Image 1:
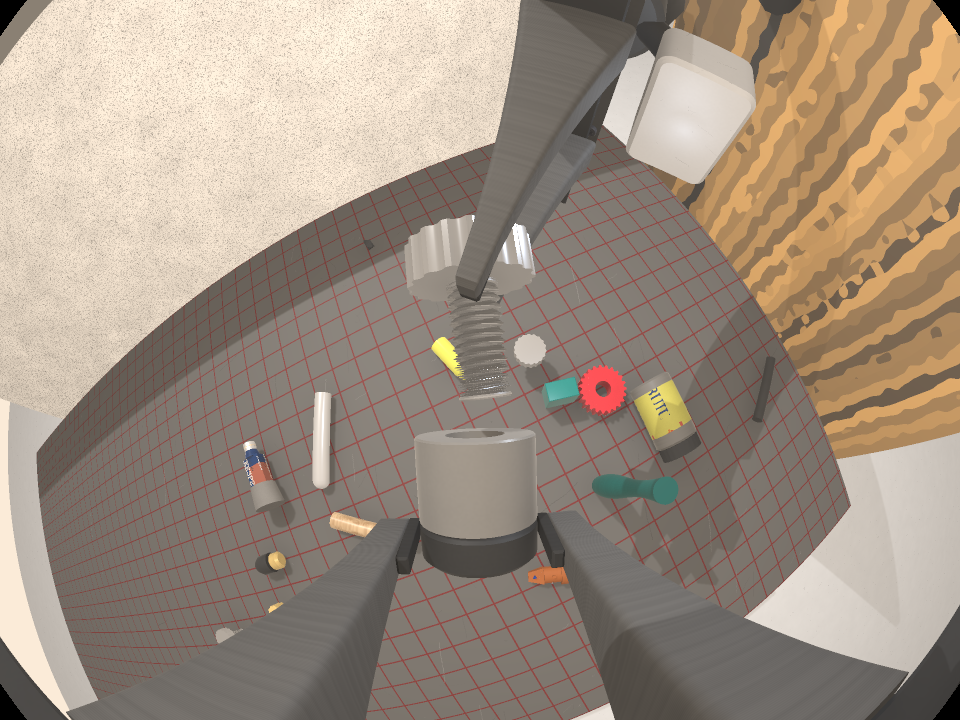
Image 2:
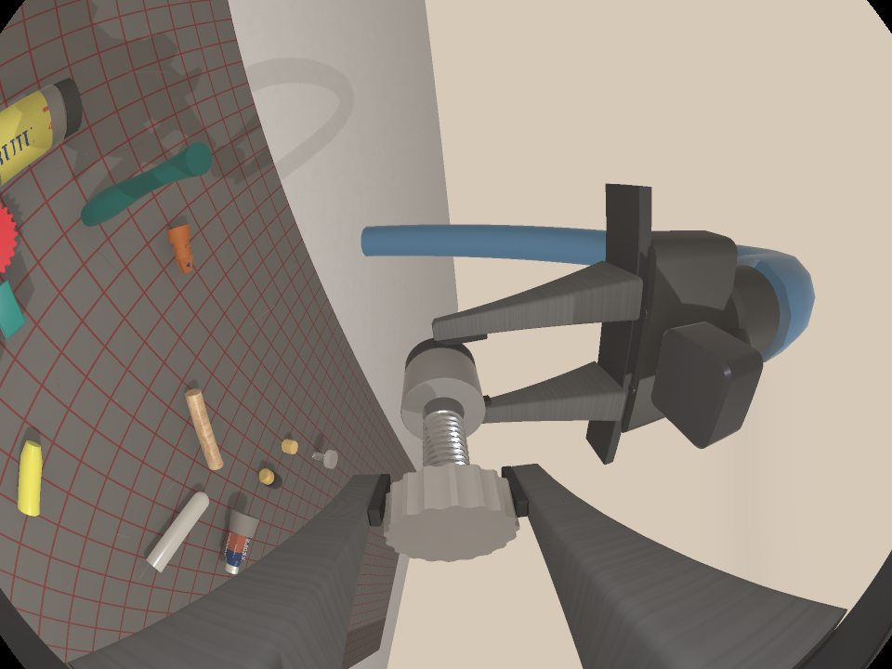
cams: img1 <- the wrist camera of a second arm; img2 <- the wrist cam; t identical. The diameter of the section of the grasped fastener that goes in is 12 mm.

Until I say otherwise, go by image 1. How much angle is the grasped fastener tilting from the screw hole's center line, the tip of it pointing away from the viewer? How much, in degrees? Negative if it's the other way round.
0
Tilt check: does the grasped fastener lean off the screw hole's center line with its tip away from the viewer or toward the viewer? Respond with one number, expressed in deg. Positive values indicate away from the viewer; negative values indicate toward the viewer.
0
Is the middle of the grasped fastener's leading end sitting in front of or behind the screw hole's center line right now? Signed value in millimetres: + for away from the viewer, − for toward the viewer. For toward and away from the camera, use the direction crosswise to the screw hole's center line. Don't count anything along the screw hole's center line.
0
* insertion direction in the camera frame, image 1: [0.04, 1.00, -0.09]
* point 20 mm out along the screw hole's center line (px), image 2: (446, 461)
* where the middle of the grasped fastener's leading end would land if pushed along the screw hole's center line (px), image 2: (442, 407)
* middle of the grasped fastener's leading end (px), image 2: (443, 423)
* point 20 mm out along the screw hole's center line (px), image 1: (471, 342)
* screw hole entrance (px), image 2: (443, 414)
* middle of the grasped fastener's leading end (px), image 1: (485, 398)
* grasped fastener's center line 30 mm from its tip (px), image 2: (450, 517)
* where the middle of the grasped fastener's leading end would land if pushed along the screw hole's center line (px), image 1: (487, 433)
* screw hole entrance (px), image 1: (474, 434)
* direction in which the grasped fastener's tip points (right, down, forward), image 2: [-0.06, -0.50, 0.86]
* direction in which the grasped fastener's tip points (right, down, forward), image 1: [0.12, 0.99, -0.08]
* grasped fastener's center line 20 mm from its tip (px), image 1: (474, 307)
